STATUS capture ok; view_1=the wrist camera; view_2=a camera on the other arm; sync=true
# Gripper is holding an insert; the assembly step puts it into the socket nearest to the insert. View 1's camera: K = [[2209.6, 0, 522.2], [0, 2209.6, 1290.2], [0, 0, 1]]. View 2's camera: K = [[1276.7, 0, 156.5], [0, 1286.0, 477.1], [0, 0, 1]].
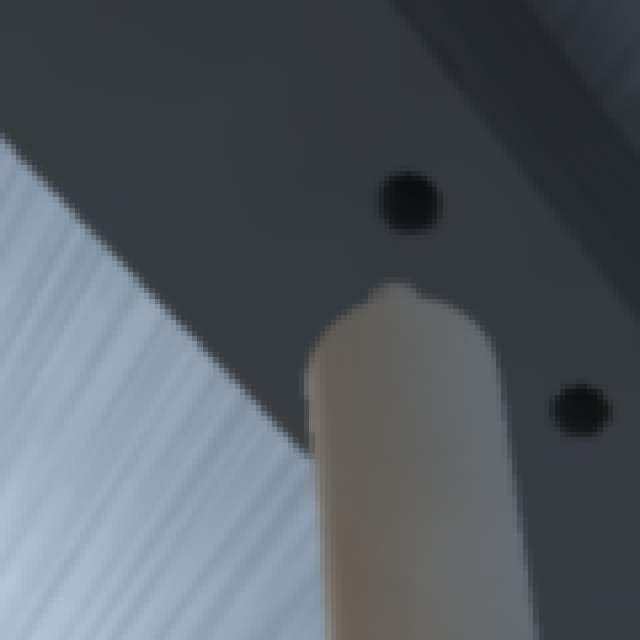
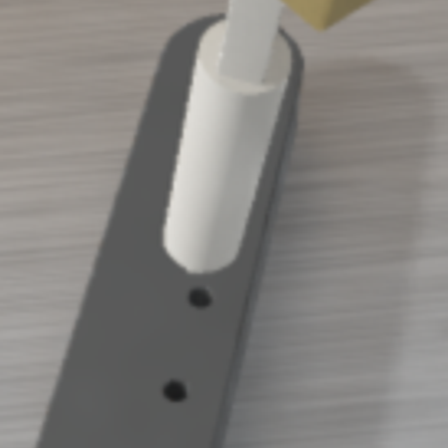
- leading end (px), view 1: [394, 308]
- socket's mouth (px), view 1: [409, 203]
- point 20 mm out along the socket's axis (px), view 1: [373, 416]
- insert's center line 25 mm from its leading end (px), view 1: [427, 601]
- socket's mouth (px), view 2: [200, 297]
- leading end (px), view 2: [196, 264]
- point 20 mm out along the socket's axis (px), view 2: [203, 208]
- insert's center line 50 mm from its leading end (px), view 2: [252, 26]
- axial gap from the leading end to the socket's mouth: 8.6 mm
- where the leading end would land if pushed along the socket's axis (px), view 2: [194, 300]
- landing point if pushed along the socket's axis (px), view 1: [409, 220]
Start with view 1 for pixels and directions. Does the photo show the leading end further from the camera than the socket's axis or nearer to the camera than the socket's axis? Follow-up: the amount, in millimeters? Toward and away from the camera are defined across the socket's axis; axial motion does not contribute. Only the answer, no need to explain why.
further, 1.1 mm
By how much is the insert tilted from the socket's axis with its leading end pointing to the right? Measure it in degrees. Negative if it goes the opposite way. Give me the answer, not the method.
-10
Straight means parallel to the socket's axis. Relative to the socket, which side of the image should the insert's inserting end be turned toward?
Right
